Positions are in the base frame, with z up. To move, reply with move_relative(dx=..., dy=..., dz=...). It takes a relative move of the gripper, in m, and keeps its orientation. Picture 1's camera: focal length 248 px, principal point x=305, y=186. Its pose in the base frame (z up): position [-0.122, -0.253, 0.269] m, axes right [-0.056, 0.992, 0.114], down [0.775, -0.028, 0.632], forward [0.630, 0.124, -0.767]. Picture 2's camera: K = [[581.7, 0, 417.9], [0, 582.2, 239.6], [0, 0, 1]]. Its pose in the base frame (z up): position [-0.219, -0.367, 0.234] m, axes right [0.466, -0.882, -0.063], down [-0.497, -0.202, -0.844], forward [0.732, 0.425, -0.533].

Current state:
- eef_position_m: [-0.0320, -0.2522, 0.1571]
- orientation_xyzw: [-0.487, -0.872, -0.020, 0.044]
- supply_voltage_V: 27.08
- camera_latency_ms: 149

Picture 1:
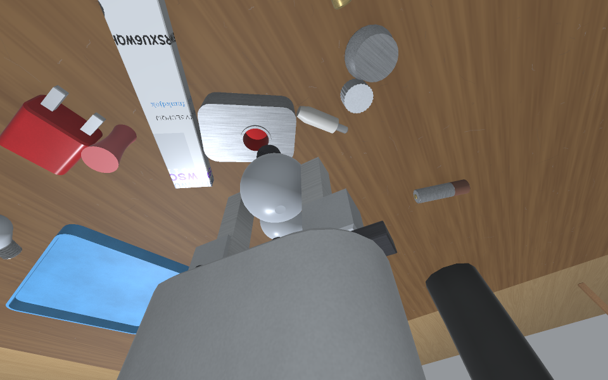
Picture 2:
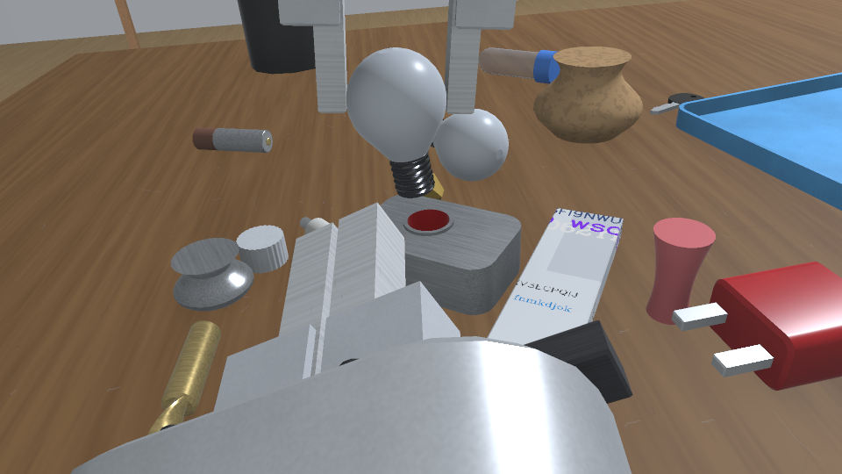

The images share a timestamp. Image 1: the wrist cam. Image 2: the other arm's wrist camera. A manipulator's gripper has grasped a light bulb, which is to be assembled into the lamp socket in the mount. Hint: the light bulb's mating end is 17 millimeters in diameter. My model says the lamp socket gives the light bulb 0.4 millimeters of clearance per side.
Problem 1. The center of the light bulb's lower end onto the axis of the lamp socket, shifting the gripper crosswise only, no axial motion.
move_relative(dx=-0.0062, dy=-0.0085, dz=0.0000)
